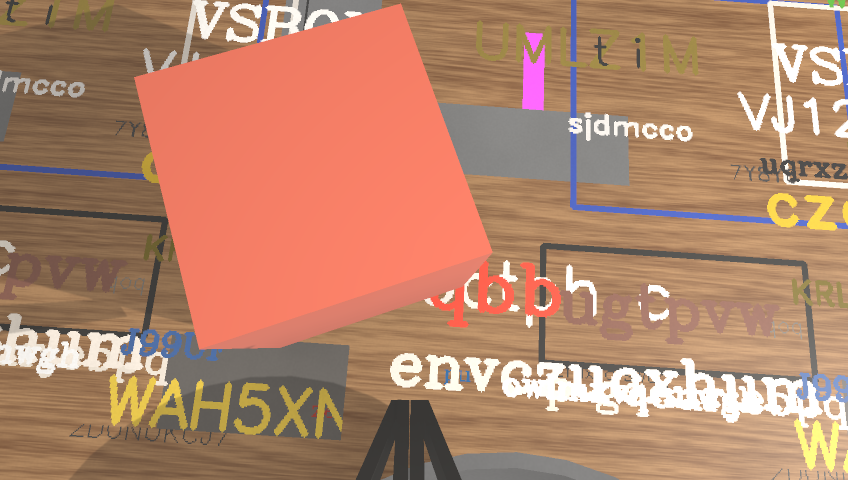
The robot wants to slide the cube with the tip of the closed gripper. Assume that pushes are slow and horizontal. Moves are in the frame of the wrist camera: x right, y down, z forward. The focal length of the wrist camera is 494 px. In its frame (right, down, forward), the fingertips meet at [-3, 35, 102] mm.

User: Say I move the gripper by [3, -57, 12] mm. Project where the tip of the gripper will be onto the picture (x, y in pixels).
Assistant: [424, 144]

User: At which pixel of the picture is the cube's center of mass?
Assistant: [331, 202]

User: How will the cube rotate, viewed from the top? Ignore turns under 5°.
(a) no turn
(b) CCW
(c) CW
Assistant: b
